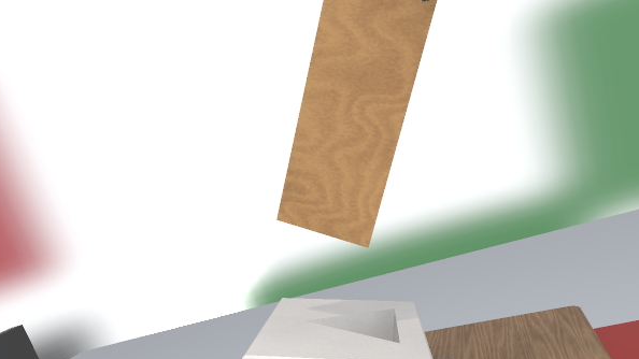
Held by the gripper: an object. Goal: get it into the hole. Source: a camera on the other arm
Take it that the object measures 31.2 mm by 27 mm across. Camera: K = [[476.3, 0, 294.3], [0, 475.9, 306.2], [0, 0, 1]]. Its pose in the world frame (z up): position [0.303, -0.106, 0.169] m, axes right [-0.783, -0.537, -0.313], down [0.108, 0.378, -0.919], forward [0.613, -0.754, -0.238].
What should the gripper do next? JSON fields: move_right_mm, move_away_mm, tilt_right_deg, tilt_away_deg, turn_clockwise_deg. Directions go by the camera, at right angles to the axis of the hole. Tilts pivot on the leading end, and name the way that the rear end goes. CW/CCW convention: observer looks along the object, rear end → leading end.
{"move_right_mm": 11.0, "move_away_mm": -8.9, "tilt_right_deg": -14, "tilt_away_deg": 0, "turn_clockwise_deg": 11}
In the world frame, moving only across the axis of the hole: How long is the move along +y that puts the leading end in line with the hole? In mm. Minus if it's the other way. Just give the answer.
3.0
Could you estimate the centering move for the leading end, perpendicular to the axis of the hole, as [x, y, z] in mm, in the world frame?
[-13.4, 3.0, -3.4]
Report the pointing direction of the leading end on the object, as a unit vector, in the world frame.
[0.46, 0.24, -0.86]
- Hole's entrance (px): x=365, y=322
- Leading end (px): x=332, y=232
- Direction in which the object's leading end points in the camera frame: [-0.22, 0.93, 0.30]
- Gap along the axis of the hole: 27.1 mm
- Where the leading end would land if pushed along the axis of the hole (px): x=331, y=313
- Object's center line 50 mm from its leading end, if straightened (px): x=333, y=57
